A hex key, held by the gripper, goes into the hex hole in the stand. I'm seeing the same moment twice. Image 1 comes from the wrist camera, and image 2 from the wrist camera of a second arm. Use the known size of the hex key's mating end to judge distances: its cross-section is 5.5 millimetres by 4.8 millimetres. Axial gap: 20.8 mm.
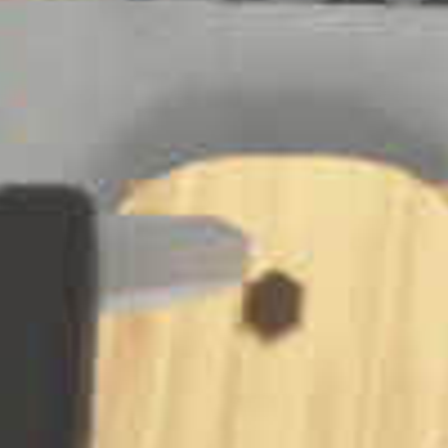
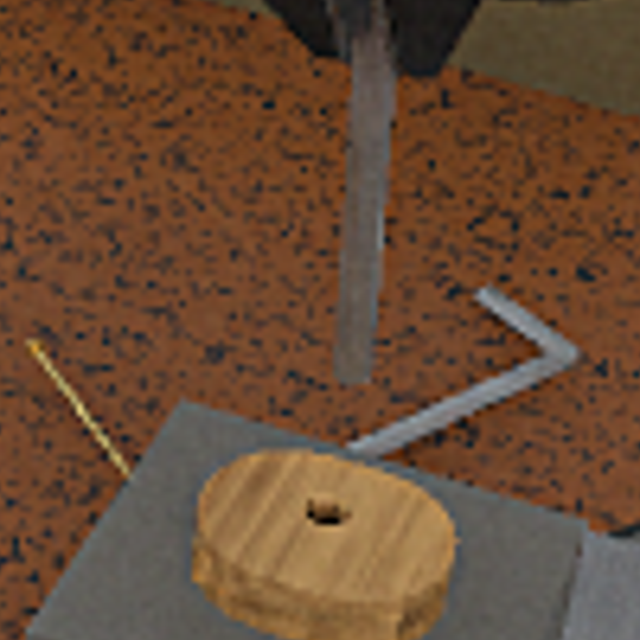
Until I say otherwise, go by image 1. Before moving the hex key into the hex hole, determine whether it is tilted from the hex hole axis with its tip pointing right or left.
Right
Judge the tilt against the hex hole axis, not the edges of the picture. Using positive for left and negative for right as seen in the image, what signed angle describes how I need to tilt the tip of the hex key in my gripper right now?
3°
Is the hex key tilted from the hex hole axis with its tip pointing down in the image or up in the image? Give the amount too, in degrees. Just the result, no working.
0 degrees
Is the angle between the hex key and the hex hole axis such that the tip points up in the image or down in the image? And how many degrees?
0 degrees
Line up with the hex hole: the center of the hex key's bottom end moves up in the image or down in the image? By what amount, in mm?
Down, 4 mm
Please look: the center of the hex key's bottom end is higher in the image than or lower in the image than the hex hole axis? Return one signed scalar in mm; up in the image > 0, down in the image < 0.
4
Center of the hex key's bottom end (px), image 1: x=218, y=257
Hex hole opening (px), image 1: x=269, y=303
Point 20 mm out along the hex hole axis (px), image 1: x=214, y=315
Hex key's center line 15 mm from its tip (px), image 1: x=151, y=261
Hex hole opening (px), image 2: x=327, y=510
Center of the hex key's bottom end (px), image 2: x=352, y=376
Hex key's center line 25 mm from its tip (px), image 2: x=363, y=219
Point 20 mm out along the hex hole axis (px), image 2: x=342, y=396
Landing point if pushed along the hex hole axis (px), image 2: x=336, y=494
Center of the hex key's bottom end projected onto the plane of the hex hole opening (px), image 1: x=274, y=254
